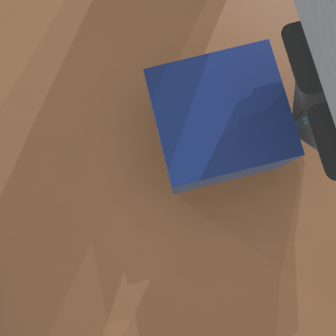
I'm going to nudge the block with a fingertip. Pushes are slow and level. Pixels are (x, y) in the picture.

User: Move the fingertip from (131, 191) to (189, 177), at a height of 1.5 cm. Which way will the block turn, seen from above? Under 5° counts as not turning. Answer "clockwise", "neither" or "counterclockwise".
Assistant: counterclockwise

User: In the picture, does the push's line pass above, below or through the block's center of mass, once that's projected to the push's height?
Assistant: Below it

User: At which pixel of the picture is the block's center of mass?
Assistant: (217, 122)

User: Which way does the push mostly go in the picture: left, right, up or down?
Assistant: right
